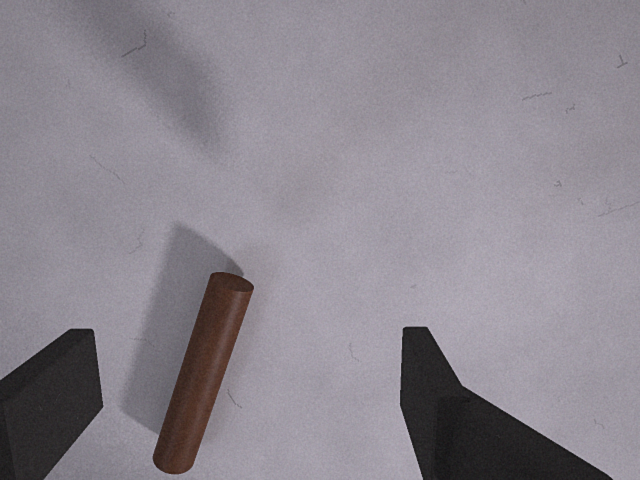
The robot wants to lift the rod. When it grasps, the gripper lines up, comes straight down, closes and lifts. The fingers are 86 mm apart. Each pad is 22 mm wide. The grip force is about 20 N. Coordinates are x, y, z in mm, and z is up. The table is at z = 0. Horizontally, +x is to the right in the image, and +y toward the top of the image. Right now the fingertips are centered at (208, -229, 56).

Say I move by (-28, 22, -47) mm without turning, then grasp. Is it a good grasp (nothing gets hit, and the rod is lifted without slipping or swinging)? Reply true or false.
false

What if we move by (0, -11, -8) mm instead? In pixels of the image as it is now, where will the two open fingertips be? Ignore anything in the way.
(116, 387) and (394, 385)

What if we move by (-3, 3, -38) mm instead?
(140, 310) and (373, 309)

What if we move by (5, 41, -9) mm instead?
(116, 220) and (416, 218)

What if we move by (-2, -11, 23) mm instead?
(47, 460) and (407, 458)

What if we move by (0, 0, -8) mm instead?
(112, 356) and (396, 354)
